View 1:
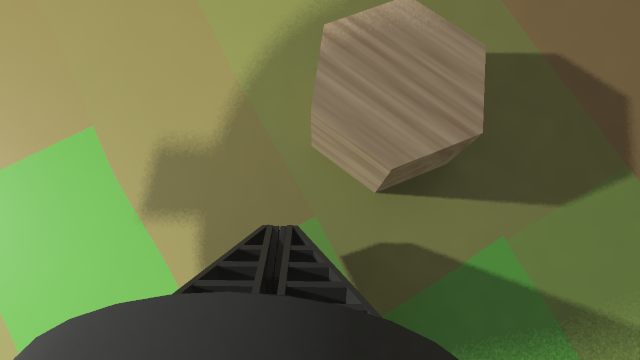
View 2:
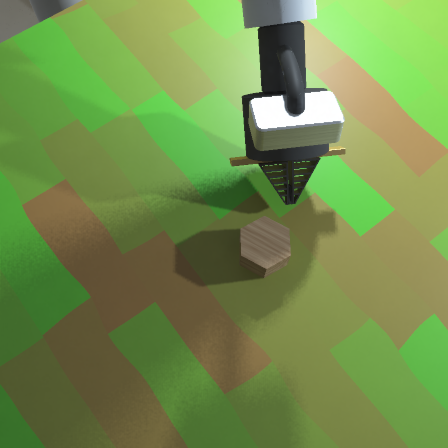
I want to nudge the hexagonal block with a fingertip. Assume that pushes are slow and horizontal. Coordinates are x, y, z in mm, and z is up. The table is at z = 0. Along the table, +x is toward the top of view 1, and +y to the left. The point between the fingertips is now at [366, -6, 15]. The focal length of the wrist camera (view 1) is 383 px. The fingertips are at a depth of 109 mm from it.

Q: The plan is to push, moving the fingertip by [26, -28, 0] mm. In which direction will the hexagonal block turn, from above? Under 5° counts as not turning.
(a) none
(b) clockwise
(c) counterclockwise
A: c

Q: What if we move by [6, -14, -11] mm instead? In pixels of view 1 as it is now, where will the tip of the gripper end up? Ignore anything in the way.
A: [329, 221]
